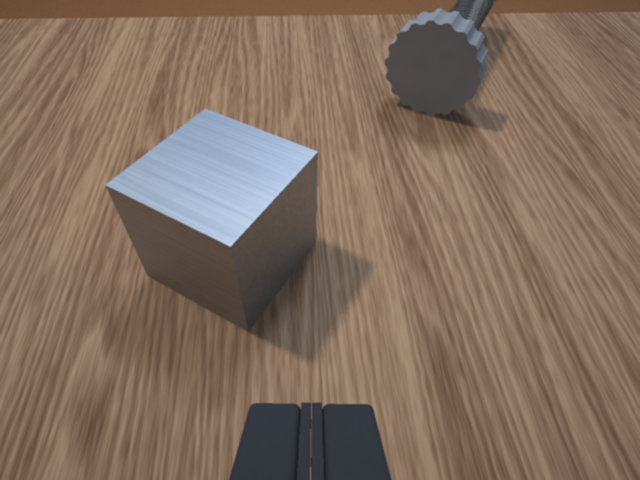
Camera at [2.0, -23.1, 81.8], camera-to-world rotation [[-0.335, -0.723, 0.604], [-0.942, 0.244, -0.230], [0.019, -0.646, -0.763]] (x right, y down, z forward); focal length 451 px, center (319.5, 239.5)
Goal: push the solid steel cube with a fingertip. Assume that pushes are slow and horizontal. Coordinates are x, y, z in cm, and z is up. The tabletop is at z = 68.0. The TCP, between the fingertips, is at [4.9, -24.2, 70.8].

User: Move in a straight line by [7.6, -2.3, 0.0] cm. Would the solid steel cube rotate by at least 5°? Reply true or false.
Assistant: true

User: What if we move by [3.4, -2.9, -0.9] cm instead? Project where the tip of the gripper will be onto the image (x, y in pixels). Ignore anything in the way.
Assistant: [362, 309]
